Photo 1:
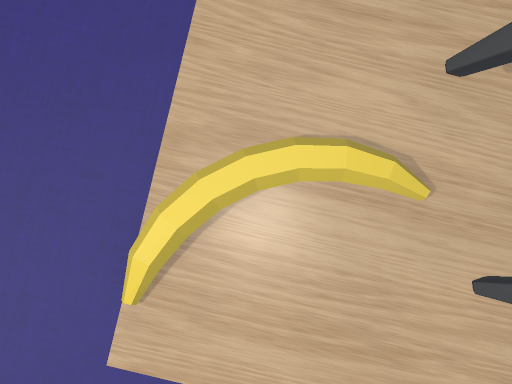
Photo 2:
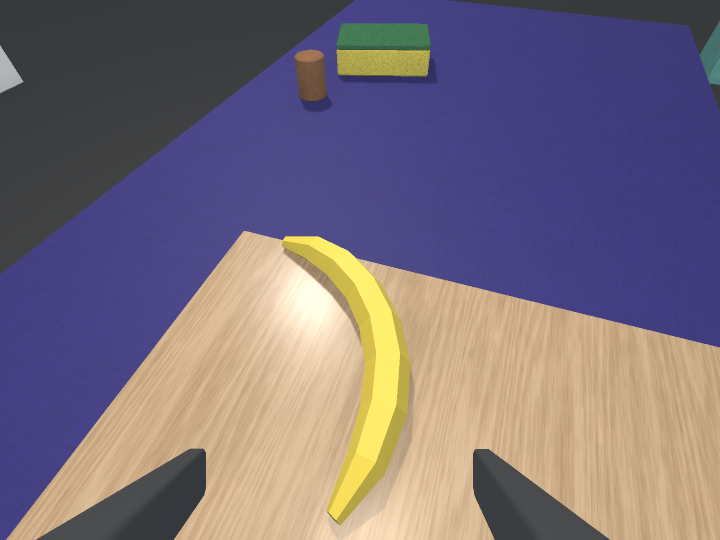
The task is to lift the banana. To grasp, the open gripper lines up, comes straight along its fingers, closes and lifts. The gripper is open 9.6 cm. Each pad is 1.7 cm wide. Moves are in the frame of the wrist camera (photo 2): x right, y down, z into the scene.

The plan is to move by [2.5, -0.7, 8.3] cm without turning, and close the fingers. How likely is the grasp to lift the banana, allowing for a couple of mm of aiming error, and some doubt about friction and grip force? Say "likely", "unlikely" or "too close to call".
likely

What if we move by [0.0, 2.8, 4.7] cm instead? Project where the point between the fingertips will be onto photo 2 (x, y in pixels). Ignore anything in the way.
[344, 479]

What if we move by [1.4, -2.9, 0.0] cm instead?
[378, 390]
